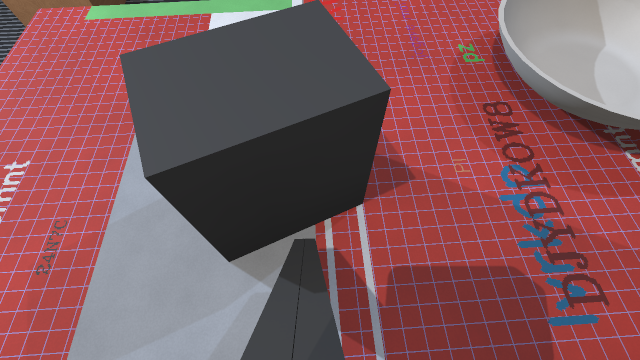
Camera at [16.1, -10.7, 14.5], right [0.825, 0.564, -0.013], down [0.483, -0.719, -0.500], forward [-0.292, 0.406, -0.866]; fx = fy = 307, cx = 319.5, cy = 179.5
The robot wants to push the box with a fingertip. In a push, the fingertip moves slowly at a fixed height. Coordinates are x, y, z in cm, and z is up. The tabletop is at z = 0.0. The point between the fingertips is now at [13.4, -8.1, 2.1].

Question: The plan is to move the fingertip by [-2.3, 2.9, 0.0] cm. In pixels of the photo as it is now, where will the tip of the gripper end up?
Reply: [302, 177]

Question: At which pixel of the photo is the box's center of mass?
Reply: [268, 146]

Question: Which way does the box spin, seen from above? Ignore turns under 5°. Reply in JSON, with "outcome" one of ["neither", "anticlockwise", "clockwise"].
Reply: {"outcome": "anticlockwise"}
